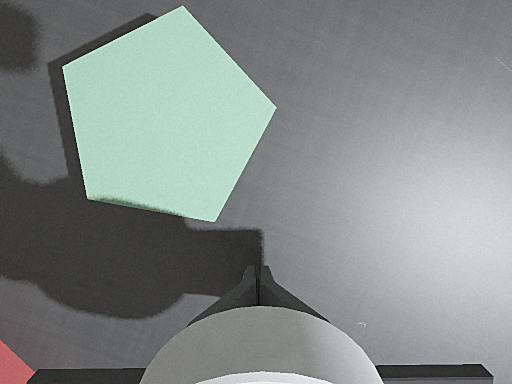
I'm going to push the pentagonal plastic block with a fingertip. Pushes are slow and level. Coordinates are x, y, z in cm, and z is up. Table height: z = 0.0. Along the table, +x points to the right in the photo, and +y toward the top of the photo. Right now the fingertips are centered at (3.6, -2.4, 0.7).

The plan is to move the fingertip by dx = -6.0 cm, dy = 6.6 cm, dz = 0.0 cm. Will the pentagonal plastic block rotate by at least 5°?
Yes
